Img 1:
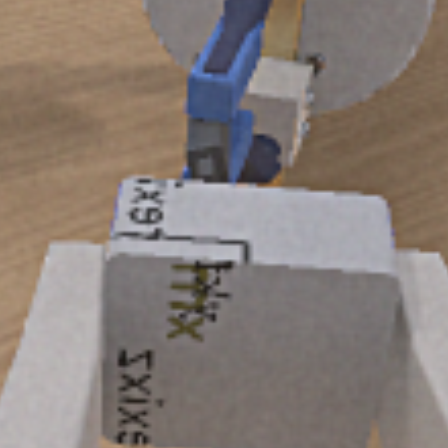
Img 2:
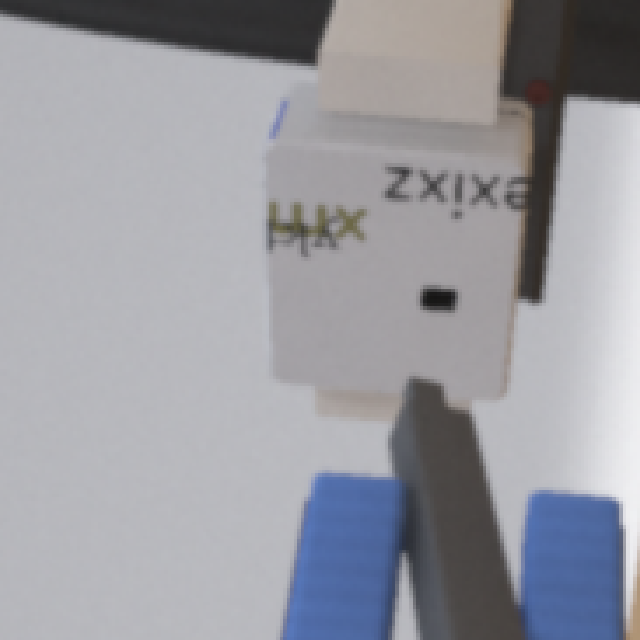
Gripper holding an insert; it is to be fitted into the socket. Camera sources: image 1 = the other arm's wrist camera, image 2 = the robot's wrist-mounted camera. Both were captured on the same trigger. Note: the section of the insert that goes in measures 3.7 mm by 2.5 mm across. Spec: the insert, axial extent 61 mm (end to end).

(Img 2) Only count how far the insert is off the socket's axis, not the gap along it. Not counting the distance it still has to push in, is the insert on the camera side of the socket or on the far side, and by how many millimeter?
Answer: On the camera side, 7.9 mm.
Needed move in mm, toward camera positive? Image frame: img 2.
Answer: -7.9 mm
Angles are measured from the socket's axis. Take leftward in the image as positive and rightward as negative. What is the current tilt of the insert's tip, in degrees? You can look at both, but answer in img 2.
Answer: 11°
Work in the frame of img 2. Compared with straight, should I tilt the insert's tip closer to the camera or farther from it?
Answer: Closer to the camera.
